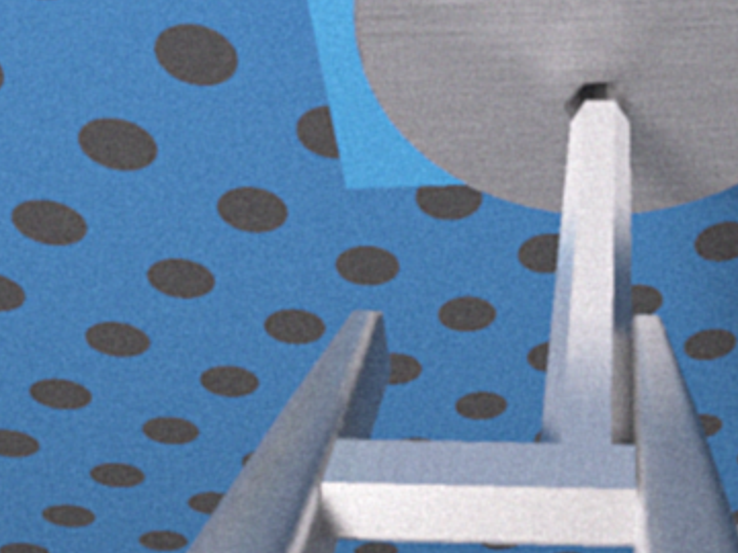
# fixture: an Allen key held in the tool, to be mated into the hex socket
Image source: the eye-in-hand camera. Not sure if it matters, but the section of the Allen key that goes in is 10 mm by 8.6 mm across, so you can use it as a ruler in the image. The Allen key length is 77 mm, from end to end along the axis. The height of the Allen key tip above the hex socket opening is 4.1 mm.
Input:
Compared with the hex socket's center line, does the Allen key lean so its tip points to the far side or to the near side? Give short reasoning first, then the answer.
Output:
If it were straight, the Allen key would be seen about 42° from end-on
It's seen about 31° from end-on
Its tail end leans 42 - 31 = 11° to the near side, so its tip points to the far side
Final answer: Far side

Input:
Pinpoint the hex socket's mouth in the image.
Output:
[598, 105]

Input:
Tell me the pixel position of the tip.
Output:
[600, 121]

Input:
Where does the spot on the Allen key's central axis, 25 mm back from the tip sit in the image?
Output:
[596, 209]

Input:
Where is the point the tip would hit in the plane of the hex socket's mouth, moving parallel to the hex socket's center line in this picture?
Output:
[598, 105]
